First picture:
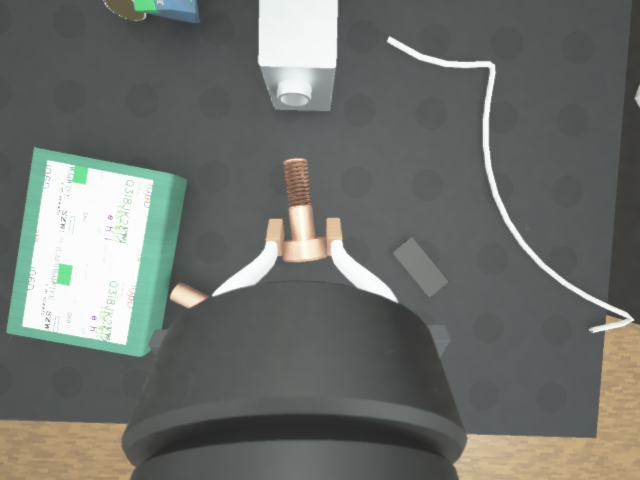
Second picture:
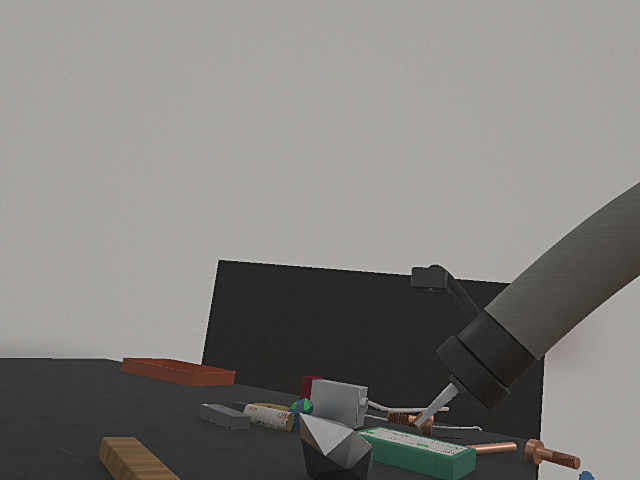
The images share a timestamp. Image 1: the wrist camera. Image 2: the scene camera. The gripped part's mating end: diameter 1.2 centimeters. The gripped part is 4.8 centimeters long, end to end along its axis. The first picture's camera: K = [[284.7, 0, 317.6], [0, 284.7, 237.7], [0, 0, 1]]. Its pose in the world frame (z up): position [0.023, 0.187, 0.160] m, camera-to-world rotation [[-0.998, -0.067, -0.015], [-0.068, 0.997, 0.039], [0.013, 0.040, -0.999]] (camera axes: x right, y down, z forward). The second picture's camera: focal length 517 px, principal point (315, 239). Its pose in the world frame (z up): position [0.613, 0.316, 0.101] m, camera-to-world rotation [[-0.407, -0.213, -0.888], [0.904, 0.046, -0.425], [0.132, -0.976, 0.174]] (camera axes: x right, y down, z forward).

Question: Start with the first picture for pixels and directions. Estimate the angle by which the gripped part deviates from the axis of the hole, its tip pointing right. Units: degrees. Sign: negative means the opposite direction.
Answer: -7
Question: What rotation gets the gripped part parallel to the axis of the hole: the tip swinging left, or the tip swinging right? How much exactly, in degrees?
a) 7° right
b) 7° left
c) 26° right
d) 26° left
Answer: a
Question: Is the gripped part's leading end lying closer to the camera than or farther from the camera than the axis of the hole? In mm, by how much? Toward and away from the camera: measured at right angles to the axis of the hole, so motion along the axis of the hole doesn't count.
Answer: Farther, 8 mm
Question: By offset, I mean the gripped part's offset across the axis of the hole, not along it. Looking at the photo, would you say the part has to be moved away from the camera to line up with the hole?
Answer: No
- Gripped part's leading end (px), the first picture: (295, 161)
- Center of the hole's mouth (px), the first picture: (294, 100)
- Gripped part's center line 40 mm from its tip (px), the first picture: (304, 242)
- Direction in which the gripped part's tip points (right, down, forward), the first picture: [-0.11, -0.99, -0.05]
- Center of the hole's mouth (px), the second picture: (366, 405)
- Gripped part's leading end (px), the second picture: (388, 416)
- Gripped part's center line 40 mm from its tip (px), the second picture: (425, 423)
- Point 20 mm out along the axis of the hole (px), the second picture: (383, 408)
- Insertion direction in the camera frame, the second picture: [-0.92, -0.06, 0.38]
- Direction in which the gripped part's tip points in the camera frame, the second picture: [-0.96, -0.09, 0.27]
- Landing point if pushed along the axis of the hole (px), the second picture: (365, 412)
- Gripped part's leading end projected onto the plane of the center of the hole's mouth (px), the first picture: (296, 107)
